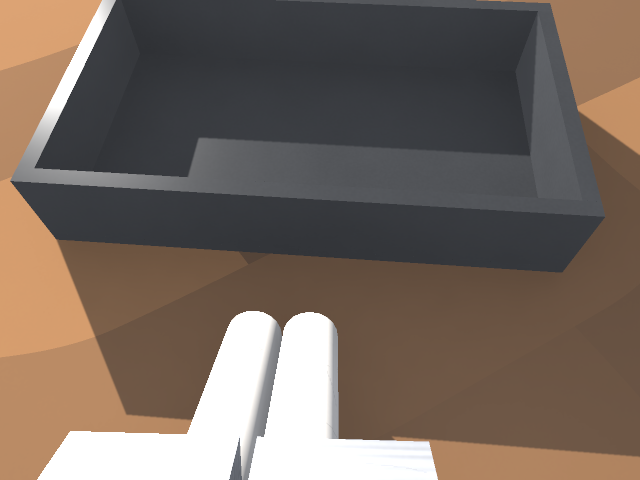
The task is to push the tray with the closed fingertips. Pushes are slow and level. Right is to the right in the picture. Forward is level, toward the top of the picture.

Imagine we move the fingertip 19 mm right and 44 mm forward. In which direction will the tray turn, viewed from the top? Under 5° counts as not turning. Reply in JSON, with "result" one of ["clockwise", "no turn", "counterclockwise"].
{"result": "counterclockwise"}
